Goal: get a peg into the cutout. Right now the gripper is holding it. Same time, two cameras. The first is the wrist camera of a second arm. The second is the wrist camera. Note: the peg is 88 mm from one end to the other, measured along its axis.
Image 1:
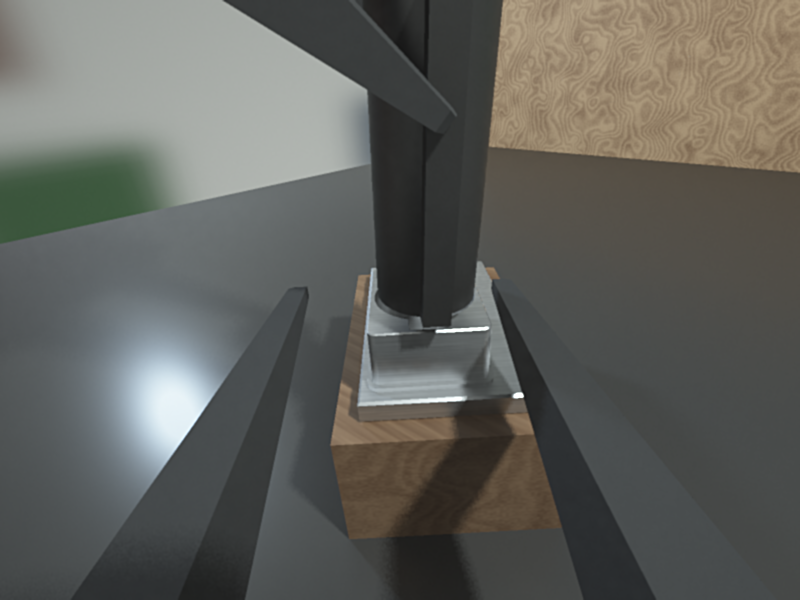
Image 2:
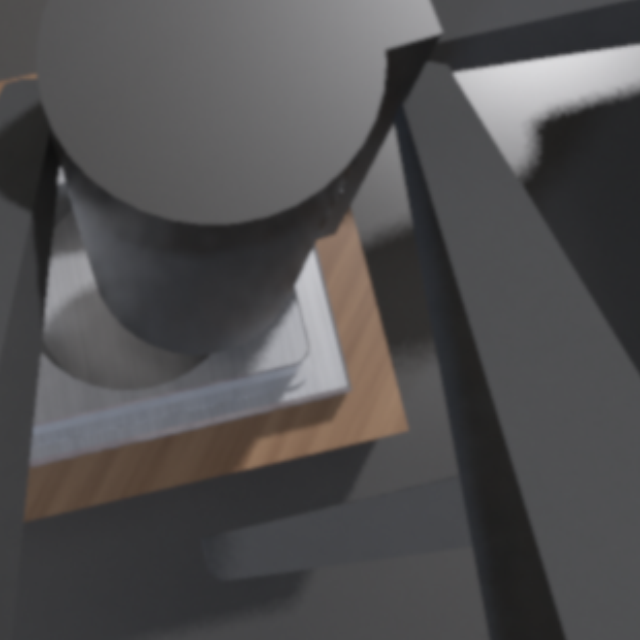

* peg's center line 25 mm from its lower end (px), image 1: (427, 225)
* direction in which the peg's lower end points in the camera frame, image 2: [-0.04, 0.32, 0.95]
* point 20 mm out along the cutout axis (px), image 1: (422, 247)
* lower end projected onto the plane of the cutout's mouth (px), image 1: (426, 309)
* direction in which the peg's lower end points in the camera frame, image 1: [0.01, 0.84, 0.54]
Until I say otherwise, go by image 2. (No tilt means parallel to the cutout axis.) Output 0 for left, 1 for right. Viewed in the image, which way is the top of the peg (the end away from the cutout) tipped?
1
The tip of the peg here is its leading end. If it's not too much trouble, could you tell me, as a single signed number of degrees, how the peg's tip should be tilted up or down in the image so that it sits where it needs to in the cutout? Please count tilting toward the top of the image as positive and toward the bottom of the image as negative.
+3°
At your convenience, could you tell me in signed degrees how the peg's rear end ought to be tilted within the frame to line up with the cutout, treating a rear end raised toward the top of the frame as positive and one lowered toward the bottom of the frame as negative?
-3°
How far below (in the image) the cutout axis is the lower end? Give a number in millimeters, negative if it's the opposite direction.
-2.6
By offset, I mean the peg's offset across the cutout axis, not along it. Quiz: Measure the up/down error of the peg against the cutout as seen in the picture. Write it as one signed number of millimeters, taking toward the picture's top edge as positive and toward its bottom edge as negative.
+2.6 mm
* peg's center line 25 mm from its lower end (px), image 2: (198, 211)
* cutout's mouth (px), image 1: (424, 294)
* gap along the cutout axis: 8.2 mm
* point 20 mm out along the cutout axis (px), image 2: (117, 253)
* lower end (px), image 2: (195, 249)
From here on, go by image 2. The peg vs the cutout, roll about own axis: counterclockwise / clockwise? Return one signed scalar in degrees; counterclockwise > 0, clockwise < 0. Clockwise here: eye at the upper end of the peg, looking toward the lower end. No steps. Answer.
5
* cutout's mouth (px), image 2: (128, 272)
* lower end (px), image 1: (425, 289)
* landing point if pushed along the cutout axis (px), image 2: (197, 257)
